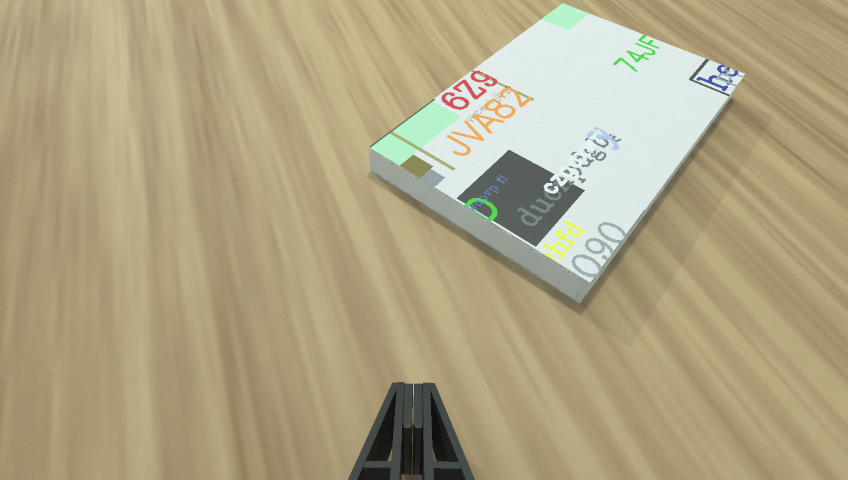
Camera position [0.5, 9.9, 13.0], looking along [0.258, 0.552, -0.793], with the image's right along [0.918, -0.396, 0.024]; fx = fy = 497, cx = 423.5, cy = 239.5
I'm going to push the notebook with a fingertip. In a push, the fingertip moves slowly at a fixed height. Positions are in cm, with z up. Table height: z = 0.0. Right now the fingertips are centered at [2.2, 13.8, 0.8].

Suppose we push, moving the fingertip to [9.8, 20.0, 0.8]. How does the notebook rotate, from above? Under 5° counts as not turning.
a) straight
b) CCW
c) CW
a

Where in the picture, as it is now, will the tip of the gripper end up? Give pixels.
[545, 164]

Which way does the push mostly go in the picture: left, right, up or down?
up

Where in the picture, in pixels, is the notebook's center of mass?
[569, 119]
